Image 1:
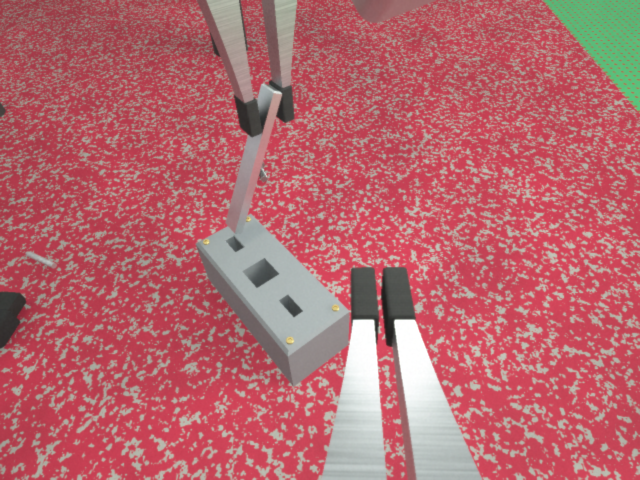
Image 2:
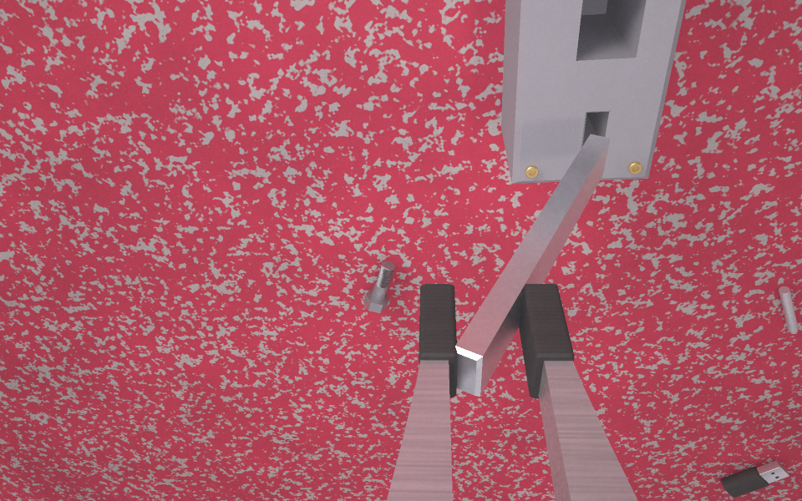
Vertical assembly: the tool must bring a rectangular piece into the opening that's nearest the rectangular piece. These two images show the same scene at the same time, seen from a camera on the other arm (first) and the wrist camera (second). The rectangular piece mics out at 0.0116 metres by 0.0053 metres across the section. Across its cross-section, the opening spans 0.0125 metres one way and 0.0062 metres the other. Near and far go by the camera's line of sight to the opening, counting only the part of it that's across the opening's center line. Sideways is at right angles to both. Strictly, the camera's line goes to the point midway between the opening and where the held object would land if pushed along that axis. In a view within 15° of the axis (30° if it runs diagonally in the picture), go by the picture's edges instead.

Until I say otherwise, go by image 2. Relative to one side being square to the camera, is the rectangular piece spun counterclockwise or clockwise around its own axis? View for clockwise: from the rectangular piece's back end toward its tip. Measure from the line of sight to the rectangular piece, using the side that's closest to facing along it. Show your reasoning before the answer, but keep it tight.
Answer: Across its tip, its midline runs from (590, 152) to (604, 155)
Square to the camera, that would run from (591, 150) to (603, 156)
So it's rolled about 17° counterclockwise
Answer: counterclockwise

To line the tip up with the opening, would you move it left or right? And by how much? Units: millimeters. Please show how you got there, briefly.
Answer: Tip at (597, 153), opening at (595, 132)
Gap along the axis ≈ 11.8 mm
Pushed straight in, it lands at (588, 133)
Its miss has a component of 6.2 px left
Scale that way ≈ 3.67 px/mm
Offset = 6.2 / 3.67 = 1.7 mm
Answer: right, 1.7 mm

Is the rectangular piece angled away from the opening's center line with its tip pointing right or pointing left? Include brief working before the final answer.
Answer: Tip at (597, 153)
50 mm back along its center line: (534, 260)
If it were straight, that would be at (647, 272)
The difference has a component of 99.1 px left
At about 4.78 px/mm, that's 99.1 / 4.78 = 20.7 mm
Its back end leans asin(20.7 / 50) = 24° that way, so its tip points right
Answer: right
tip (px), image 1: (233, 229)
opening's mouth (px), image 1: (234, 243)
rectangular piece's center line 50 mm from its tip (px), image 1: (254, 152)
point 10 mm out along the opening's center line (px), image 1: (231, 232)
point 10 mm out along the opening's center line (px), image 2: (603, 149)
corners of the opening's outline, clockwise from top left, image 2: (587, 113), (609, 112), (603, 151), (582, 152)
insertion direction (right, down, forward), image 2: [0.04, -0.62, 0.78]
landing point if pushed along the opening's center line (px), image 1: (236, 242)

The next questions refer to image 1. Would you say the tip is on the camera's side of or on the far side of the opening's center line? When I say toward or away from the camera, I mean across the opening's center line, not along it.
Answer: far side
